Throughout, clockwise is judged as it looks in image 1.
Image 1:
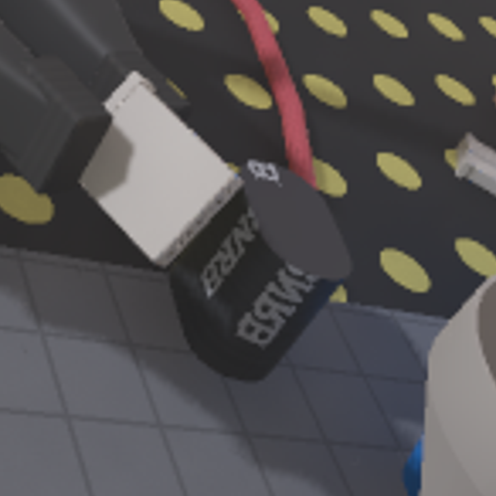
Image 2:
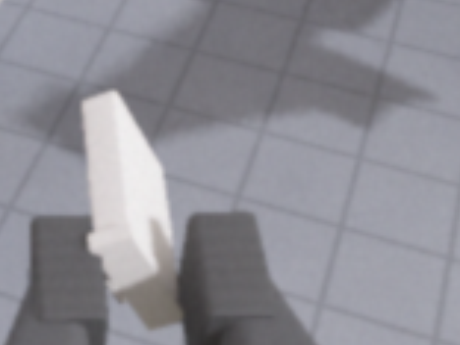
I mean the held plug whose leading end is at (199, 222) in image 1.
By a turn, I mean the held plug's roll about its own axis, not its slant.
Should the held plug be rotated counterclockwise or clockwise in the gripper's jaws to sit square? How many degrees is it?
26° counterclockwise
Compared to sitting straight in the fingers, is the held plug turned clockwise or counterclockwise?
clockwise
